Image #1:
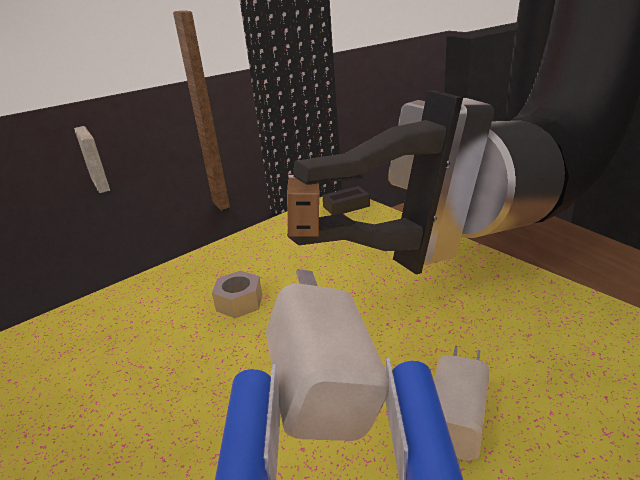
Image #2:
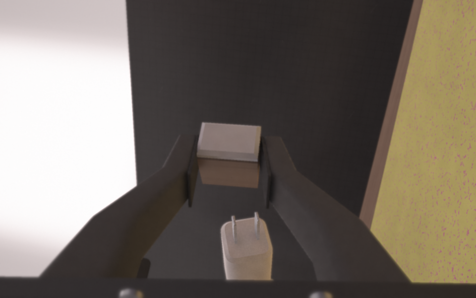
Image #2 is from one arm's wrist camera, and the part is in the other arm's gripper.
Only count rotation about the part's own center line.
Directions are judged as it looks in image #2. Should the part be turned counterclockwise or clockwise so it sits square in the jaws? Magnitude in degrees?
21.1 degrees clockwise

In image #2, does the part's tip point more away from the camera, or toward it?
Toward
